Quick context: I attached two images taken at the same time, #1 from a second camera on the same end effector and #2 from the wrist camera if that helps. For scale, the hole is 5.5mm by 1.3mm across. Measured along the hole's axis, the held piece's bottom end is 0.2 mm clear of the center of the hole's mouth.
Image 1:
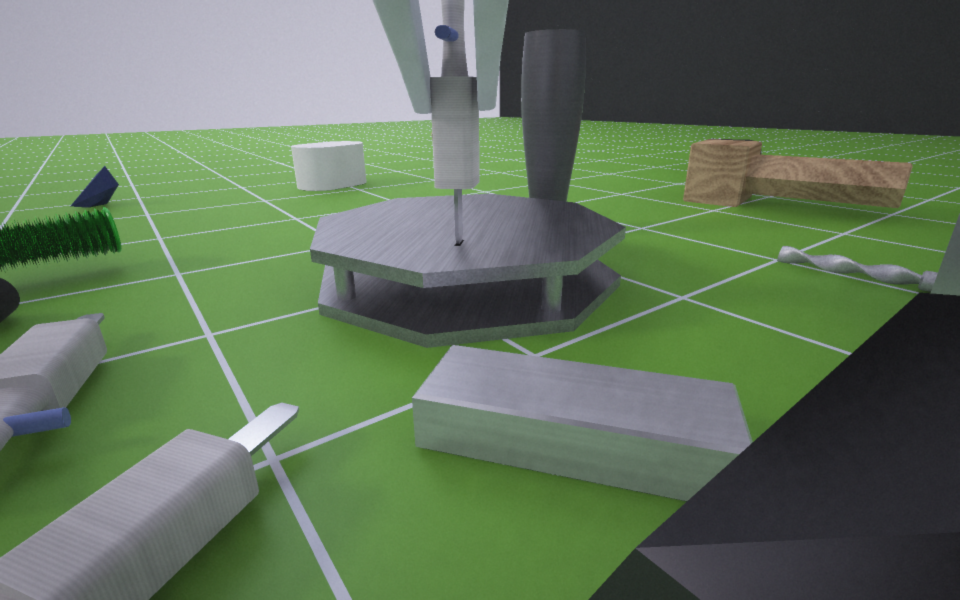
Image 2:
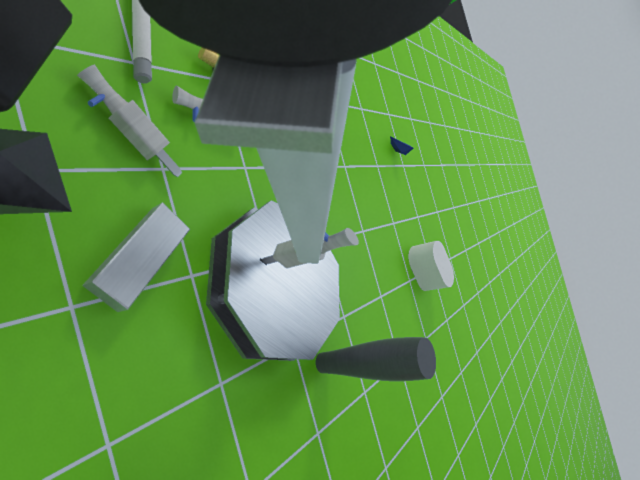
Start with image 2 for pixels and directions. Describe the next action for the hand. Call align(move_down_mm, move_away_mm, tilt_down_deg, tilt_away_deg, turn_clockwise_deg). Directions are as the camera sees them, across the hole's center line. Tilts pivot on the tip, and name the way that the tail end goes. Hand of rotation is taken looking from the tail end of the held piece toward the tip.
align(0.0, 0.0, 0, 0, 0)

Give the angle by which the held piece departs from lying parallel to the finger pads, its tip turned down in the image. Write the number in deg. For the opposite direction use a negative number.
-2

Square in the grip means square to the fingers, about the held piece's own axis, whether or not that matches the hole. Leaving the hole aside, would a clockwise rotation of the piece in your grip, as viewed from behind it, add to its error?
Yes
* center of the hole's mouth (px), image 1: (459, 242)
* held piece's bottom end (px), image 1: (459, 242)
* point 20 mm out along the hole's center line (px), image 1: (457, 163)
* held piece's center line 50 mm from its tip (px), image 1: (453, 23)
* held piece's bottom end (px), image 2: (263, 261)
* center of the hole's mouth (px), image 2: (263, 261)
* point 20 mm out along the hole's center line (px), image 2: (289, 254)
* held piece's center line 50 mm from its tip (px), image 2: (335, 241)
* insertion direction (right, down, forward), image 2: [-0.76, 0.22, 0.61]
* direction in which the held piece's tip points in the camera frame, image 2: [-0.76, 0.22, 0.61]
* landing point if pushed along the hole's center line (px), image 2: (263, 261)
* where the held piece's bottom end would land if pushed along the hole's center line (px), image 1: (459, 242)
